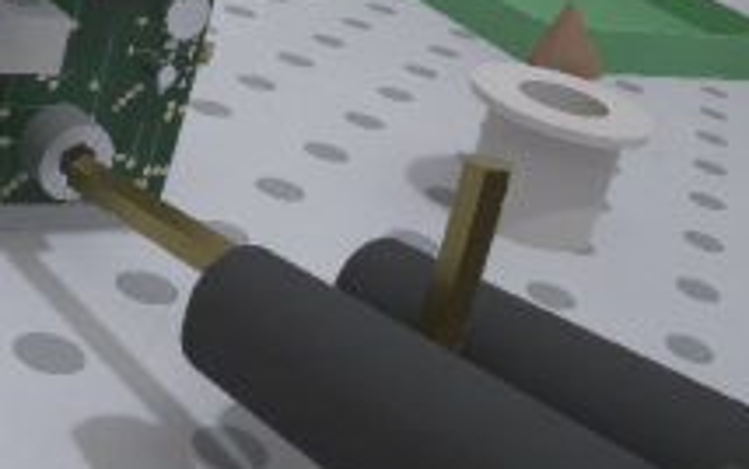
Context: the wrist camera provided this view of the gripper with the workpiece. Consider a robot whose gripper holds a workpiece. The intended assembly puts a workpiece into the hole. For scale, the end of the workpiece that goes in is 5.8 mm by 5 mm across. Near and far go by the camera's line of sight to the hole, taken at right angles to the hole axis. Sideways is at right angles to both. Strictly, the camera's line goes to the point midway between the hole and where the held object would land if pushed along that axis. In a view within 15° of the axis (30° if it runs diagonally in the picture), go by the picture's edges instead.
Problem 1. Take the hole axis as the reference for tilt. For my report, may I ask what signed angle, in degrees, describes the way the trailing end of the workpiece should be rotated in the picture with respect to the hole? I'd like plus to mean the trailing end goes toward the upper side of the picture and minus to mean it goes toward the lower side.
-9°
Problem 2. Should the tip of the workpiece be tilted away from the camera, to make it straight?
Yes
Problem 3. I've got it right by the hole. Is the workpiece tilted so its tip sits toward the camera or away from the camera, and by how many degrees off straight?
Tip toward the camera, 2°
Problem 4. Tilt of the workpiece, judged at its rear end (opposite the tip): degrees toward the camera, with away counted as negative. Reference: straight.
-2°
